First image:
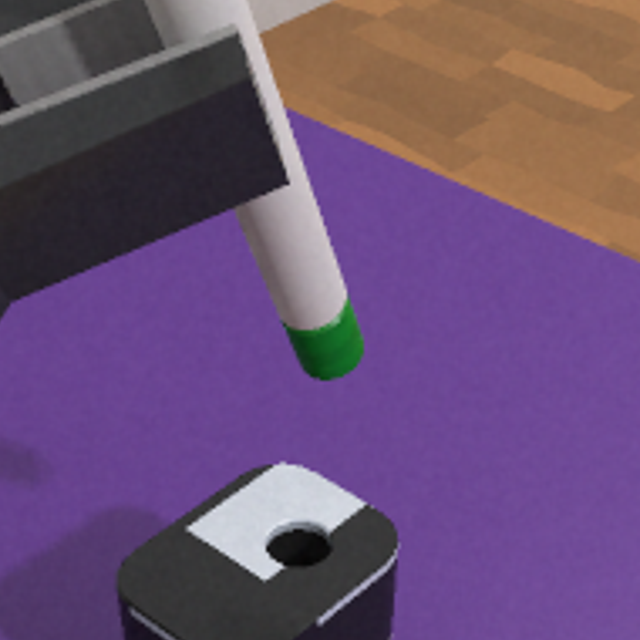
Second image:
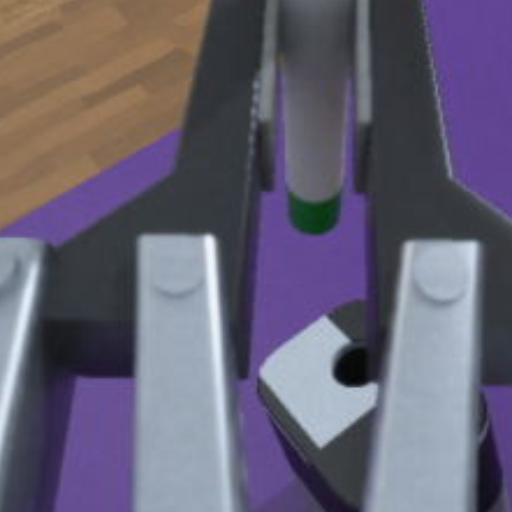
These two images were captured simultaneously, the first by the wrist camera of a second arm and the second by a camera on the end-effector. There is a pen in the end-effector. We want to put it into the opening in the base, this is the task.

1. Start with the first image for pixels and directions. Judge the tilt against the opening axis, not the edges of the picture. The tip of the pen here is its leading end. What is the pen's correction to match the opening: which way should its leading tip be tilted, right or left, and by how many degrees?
Left, 14 degrees

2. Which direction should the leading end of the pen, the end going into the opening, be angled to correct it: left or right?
left

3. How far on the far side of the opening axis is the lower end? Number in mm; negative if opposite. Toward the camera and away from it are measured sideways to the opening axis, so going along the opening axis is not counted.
+1.1

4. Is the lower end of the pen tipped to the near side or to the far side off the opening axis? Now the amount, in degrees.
Far side, 18°

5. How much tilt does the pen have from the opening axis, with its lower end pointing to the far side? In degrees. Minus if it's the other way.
+18
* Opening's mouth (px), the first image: (298, 542)
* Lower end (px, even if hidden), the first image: (333, 356)
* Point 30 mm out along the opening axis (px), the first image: (297, 364)
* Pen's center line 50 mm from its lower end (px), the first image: (207, 28)
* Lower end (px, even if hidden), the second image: (313, 214)
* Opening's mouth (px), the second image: (357, 362)
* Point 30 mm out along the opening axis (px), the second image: (314, 237)
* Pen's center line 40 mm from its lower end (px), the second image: (316, 48)
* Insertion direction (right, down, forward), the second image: [0.24, 0.82, 0.53]
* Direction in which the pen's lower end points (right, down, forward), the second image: [-0.02, 0.63, 0.77]
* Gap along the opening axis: 30.4 mm
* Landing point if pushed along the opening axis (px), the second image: (356, 341)
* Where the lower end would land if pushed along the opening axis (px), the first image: (329, 537)

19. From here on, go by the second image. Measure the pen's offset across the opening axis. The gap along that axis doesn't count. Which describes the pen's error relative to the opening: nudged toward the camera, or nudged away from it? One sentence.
It's nudged away from the camera.

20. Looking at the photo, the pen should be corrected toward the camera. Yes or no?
Yes
